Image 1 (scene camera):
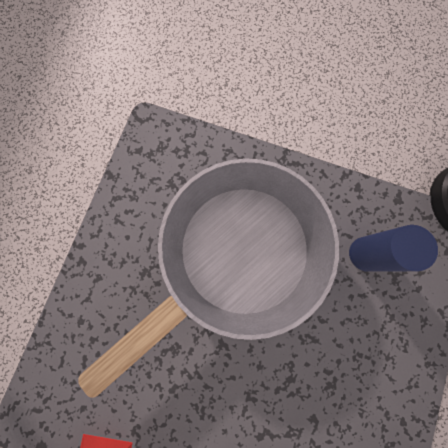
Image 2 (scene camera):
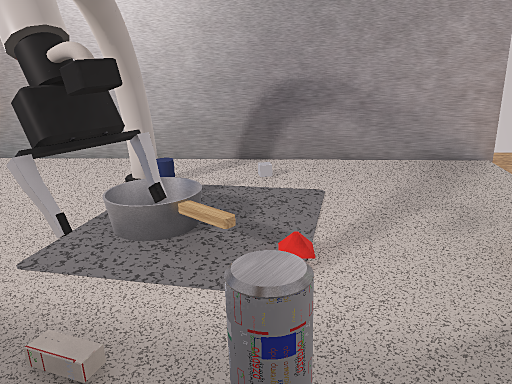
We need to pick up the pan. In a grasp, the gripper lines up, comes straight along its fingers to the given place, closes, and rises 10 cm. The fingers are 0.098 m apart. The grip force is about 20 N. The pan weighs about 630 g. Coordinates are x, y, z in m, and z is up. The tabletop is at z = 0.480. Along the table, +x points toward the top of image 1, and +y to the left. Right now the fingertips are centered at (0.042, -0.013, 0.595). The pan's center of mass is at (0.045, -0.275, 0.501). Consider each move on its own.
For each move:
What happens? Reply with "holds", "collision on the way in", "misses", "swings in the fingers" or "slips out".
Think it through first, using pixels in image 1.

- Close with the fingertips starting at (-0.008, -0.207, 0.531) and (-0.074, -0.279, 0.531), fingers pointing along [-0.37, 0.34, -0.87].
Open fingertips: (163, 311) and (249, 396)
Their height above the table: 0.051 m
Way in: a finger hits the pan at (165, 300).
Answer: collision on the way in

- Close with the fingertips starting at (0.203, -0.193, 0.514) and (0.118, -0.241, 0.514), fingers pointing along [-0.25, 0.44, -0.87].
Open fingertips: (160, 98) and (206, 176)
Their height above the table: 0.034 m
Way in: a finger hits the pan at (227, 161).
Answer: collision on the way in
